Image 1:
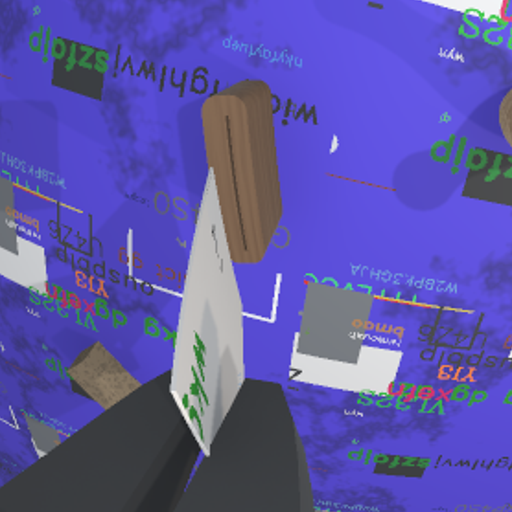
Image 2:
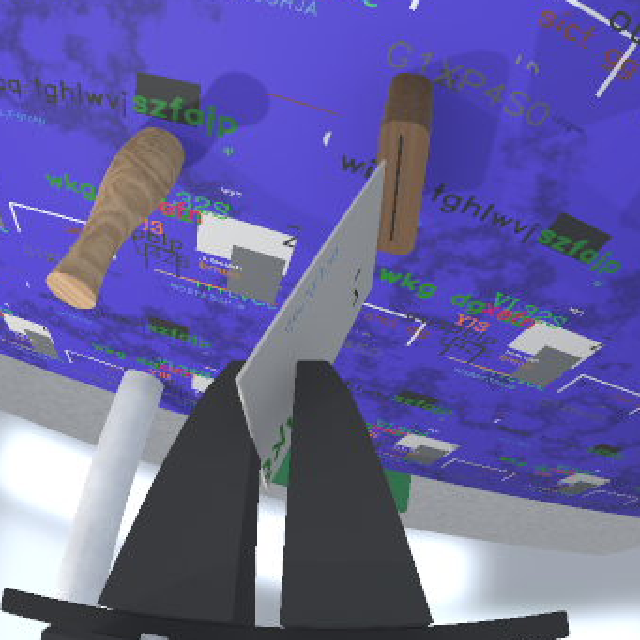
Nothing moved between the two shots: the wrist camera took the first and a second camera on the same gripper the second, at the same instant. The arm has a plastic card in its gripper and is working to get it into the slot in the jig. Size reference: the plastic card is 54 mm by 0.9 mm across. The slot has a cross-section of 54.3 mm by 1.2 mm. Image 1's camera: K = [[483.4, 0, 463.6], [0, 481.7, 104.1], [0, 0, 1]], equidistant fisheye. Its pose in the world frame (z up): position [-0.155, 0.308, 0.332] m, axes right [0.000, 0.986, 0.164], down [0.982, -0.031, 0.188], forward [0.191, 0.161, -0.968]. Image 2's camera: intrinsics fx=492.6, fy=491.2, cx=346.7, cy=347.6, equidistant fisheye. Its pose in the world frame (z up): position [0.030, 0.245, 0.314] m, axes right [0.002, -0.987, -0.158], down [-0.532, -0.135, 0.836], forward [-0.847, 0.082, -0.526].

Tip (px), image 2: (377, 229)
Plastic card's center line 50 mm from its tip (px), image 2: (316, 334)
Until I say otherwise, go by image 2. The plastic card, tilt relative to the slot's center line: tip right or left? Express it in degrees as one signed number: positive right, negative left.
12.7
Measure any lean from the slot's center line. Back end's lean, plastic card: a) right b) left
b
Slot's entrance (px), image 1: (235, 186)
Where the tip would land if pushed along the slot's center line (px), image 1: (248, 207)
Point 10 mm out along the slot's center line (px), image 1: (227, 196)
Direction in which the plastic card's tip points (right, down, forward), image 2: [0.37, -0.72, 0.58]
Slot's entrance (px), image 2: (395, 193)
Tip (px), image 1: (225, 242)
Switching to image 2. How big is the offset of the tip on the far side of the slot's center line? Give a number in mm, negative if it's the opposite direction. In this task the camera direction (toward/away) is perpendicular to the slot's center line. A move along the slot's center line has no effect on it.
-8
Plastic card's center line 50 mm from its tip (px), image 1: (219, 351)
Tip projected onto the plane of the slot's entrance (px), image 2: (386, 175)
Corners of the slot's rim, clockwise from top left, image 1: (225, 118), (228, 118), (246, 248), (244, 248)
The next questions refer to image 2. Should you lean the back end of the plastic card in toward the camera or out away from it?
away
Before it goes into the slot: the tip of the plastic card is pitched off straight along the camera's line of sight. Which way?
Away from the lens
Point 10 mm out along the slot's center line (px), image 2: (393, 209)
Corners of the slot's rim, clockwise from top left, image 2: (399, 137), (402, 137), (392, 239), (389, 239)
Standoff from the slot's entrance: 30 mm
